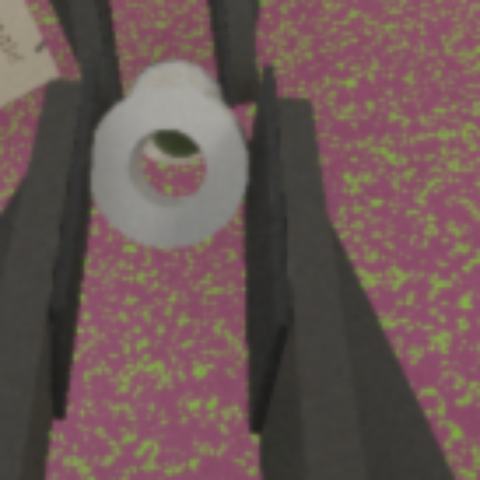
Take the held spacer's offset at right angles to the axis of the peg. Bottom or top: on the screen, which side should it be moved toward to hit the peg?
top
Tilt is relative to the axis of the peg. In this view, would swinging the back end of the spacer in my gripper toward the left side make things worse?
Yes
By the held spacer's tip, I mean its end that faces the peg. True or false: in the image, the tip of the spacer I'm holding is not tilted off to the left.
True
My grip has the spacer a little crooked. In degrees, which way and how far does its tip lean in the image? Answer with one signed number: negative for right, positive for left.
-8.3°
